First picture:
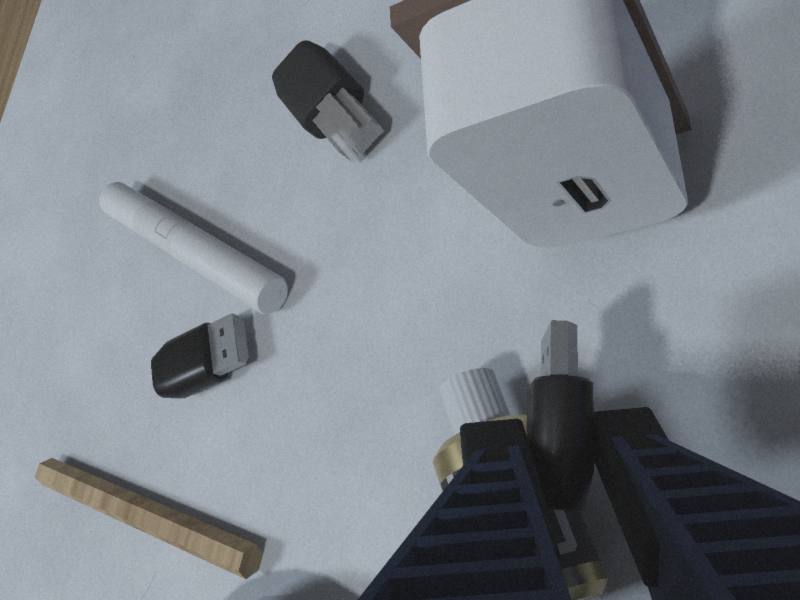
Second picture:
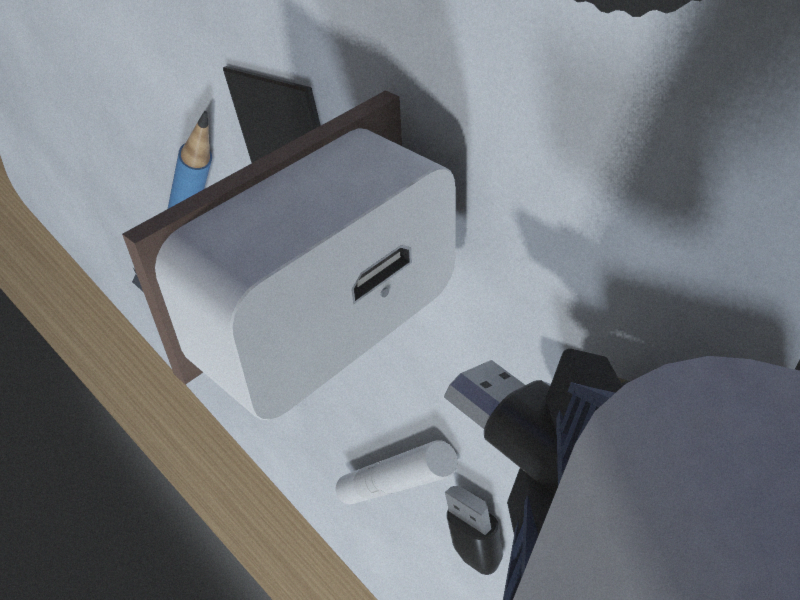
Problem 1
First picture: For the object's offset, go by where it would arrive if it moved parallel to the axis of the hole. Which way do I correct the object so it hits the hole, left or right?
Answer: right
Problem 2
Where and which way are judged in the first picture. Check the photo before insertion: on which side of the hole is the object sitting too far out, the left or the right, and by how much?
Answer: The left, 7.5 mm
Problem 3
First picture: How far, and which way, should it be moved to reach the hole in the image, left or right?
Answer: 7.5 mm right
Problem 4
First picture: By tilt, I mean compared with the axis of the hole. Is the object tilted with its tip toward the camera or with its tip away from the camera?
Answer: It's tilted 2° with its tip toward the camera.
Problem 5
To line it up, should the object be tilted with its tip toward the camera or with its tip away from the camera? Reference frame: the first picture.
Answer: Tilt it 2° with its tip away from the camera.
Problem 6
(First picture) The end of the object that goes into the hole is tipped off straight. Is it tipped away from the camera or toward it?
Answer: toward
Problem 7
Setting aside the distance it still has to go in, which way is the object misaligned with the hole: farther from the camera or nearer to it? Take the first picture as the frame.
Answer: Nearer
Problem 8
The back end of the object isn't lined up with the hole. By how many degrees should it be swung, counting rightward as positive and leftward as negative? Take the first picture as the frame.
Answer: +7°
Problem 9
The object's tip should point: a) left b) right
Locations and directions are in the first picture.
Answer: a
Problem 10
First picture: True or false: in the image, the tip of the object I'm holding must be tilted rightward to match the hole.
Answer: False
